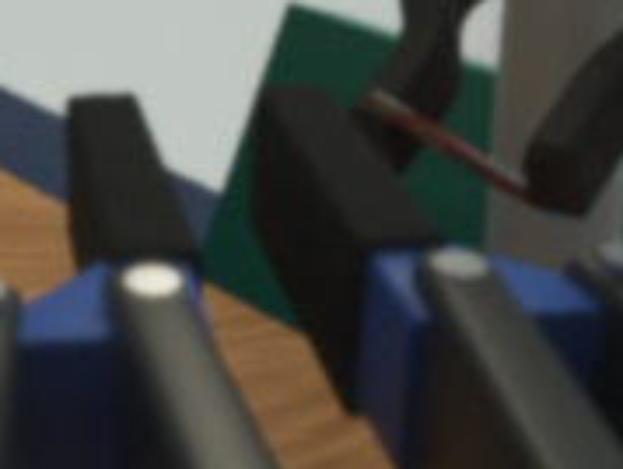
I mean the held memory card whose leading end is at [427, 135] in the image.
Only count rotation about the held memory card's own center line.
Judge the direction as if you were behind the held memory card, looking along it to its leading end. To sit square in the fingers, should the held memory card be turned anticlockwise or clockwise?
Clockwise
